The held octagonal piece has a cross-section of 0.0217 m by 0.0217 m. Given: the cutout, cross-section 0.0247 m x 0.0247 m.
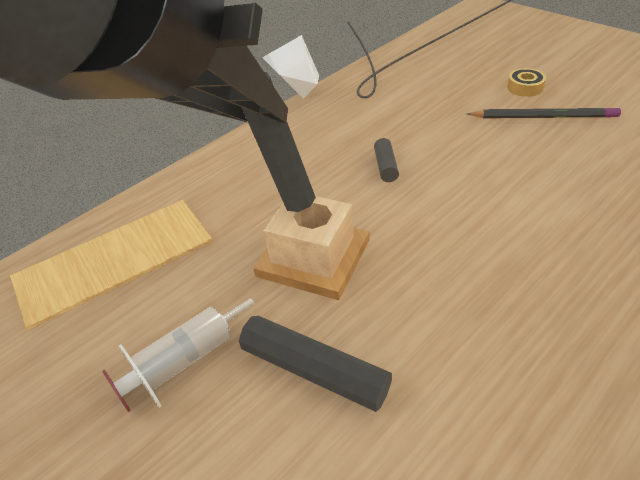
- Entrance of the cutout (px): (312, 215)
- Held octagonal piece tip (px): (299, 200)
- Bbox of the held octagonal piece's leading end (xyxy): [284, 189, 315, 212]
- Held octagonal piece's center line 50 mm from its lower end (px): (275, 142)
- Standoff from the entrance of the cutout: 6.1 mm
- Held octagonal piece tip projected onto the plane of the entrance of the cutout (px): (300, 207)
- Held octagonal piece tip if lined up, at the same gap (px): (312, 208)
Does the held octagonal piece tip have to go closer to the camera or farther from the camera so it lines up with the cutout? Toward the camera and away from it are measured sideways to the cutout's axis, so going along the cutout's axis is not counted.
Closer
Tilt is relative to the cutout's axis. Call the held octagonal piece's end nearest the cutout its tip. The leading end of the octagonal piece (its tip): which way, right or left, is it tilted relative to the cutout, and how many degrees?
Right, 11°
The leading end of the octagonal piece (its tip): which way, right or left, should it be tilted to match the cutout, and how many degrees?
Left, 11°
